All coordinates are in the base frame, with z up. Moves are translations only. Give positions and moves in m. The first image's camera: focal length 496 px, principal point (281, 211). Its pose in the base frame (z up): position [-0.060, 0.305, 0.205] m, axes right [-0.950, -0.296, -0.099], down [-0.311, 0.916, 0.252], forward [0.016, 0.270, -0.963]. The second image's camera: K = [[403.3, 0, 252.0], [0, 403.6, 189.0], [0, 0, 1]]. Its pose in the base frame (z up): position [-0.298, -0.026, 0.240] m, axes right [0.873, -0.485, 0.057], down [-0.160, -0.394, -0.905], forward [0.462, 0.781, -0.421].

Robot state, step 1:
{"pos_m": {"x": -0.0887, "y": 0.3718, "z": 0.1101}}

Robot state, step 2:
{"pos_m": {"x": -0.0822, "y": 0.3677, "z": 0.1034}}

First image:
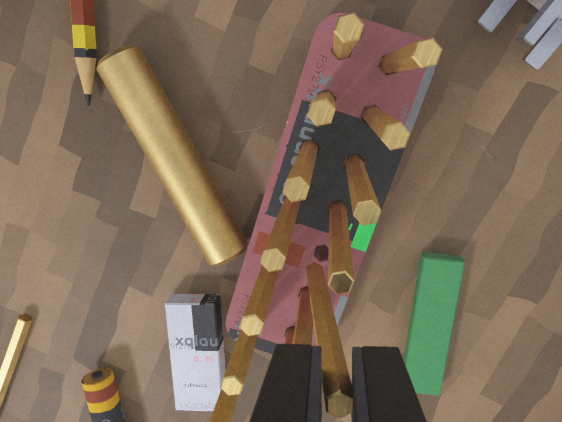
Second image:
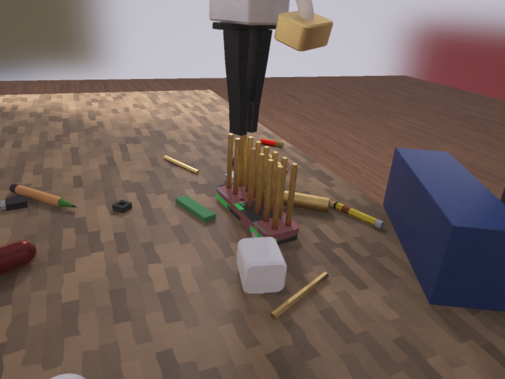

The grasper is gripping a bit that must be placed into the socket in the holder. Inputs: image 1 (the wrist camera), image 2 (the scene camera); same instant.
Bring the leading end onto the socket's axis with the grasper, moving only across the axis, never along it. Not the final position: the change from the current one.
{"x": -0.0025, "y": -0.0007, "z": 0.0000}

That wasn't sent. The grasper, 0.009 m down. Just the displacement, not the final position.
{"x": 0.0000, "y": 0.0000, "z": -0.0090}

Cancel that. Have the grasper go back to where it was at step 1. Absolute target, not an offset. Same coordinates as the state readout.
{"x": -0.0887, "y": 0.3718, "z": 0.1101}
